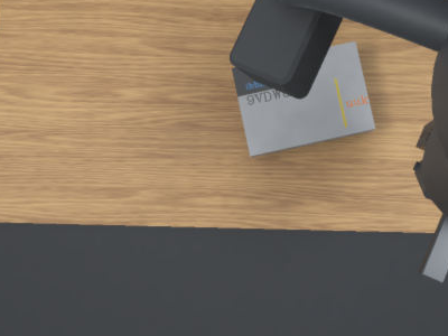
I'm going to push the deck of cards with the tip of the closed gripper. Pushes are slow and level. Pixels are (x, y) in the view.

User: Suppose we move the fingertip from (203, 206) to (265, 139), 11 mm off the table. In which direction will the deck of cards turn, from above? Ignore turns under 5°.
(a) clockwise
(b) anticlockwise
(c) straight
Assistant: c
